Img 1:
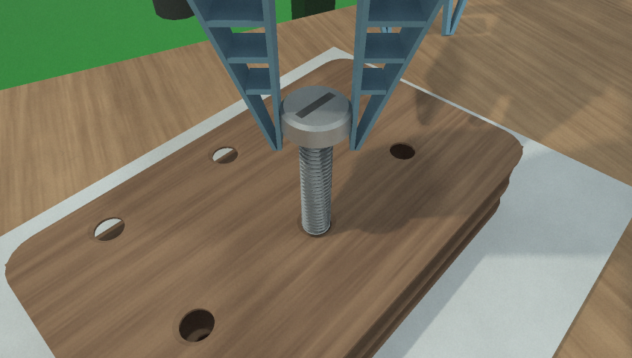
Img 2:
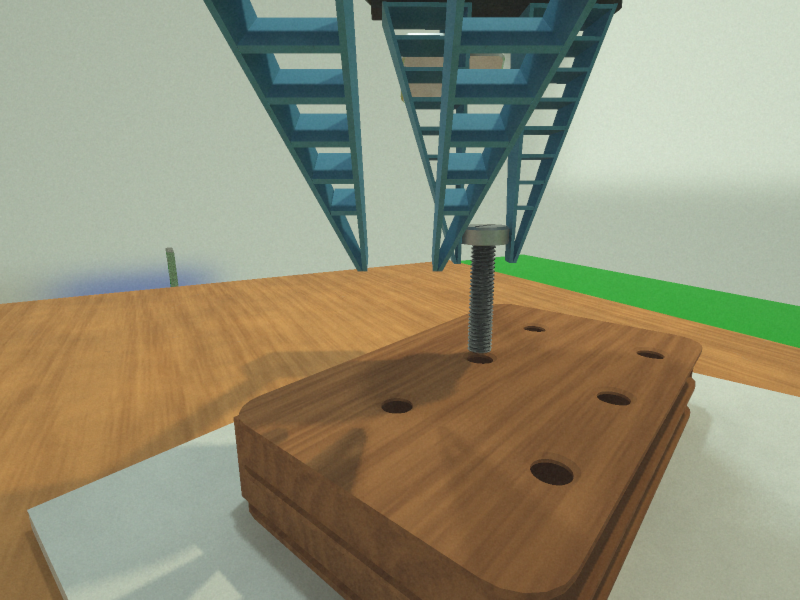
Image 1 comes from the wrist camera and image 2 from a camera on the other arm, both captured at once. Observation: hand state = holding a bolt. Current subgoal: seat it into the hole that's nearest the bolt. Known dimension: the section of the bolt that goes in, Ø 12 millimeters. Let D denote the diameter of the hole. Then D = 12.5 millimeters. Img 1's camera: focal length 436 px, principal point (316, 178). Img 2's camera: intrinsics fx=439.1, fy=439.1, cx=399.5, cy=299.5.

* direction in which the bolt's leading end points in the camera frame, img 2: [0.01, 0.97, 0.24]
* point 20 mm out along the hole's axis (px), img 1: (316, 189)
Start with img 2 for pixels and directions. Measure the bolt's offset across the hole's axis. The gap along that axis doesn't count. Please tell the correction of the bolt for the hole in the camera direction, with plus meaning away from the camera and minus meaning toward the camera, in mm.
-3.3 mm
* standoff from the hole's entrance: 2.5 mm
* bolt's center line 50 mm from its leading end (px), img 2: (483, 249)
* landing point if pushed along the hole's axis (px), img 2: (479, 354)
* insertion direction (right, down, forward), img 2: [0.00, 0.97, 0.25]
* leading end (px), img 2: (479, 349)
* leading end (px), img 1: (315, 224)
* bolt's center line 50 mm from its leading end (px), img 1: (315, 132)
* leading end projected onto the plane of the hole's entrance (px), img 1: (316, 227)
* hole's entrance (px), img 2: (480, 357)
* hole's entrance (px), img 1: (316, 221)
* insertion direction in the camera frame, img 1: [0.01, 0.69, 0.73]
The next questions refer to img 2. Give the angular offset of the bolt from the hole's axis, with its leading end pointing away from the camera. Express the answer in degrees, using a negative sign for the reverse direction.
0
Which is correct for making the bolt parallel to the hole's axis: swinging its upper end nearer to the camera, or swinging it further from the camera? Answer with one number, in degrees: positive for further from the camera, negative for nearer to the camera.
0
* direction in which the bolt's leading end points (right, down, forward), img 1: [0.00, 0.68, 0.73]
